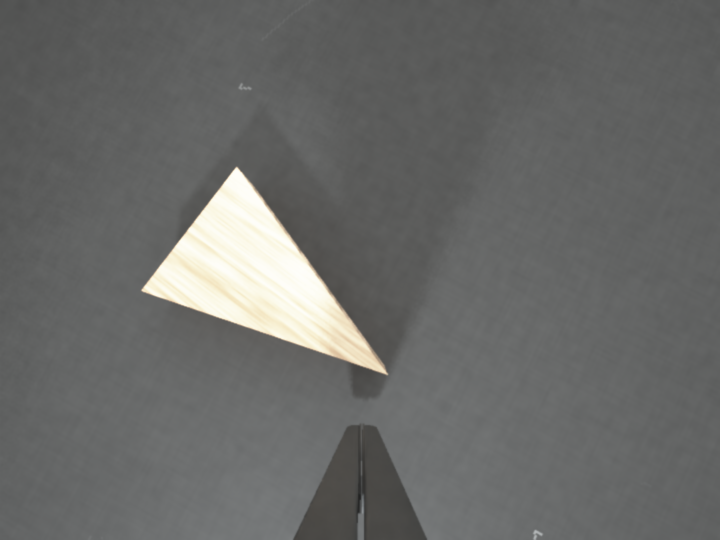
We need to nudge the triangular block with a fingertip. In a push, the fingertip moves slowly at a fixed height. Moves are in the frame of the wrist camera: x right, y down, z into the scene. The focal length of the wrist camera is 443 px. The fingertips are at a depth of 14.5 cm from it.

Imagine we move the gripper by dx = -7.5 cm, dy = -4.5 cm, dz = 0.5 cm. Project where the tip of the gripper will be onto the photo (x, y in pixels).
(139, 292)

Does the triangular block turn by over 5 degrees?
No
